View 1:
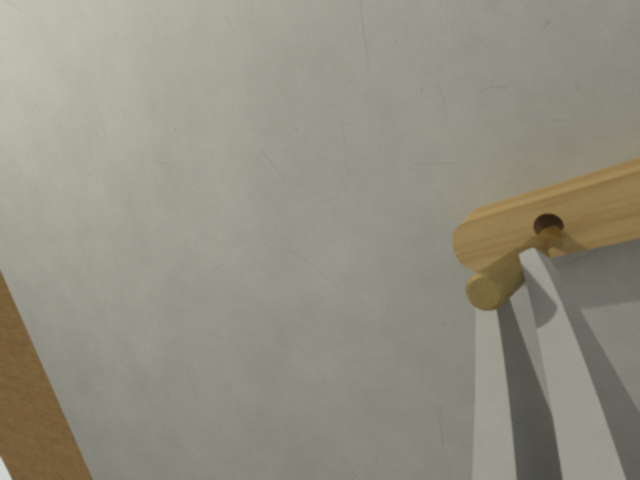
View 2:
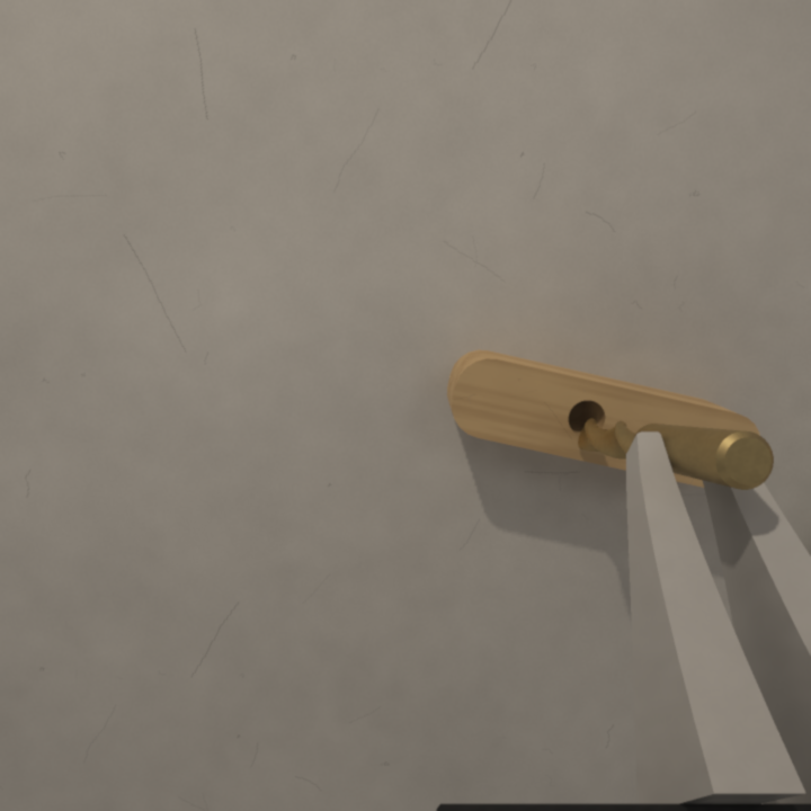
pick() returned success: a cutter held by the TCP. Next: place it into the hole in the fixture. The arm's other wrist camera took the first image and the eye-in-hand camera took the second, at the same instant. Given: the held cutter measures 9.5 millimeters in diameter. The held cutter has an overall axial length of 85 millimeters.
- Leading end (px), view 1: (555,236)
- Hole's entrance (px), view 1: (548,226)
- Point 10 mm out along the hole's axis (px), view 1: (544,235)
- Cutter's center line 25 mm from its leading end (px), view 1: (540,248)
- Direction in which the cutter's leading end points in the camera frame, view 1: [0.60, -0.16, 0.78]
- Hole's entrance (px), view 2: (586,418)
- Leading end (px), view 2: (587,434)
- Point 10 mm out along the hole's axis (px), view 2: (596,426)
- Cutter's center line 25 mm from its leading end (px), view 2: (617,439)
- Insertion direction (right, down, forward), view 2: [0.00, -0.20, 0.98]
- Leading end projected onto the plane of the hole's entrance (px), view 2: (586,433)
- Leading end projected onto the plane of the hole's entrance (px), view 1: (555,236)
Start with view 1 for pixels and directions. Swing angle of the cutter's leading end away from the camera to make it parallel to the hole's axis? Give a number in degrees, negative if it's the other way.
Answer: -8
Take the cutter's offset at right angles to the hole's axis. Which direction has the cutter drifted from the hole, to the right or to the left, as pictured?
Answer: It has drifted to the right.
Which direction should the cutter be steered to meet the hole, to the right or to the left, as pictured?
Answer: It should be steered to the left.
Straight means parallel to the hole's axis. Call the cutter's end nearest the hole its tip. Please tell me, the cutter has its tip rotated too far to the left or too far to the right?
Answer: Too far to the right.
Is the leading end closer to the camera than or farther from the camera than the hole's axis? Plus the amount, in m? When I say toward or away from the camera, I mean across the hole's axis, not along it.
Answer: 0.0028 m farther
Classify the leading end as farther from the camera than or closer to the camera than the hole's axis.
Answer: Farther
